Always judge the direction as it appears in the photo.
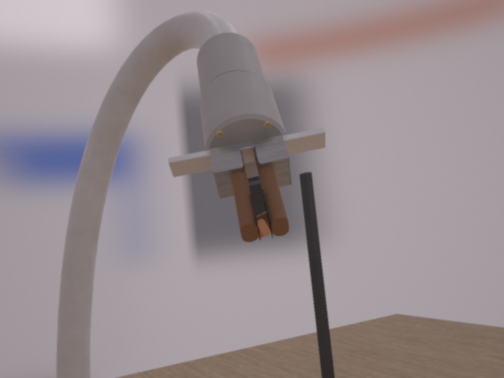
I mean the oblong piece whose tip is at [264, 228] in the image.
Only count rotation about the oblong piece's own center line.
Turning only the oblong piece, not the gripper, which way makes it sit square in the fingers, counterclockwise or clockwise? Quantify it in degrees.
18° clockwise
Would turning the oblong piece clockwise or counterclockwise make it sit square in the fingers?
clockwise
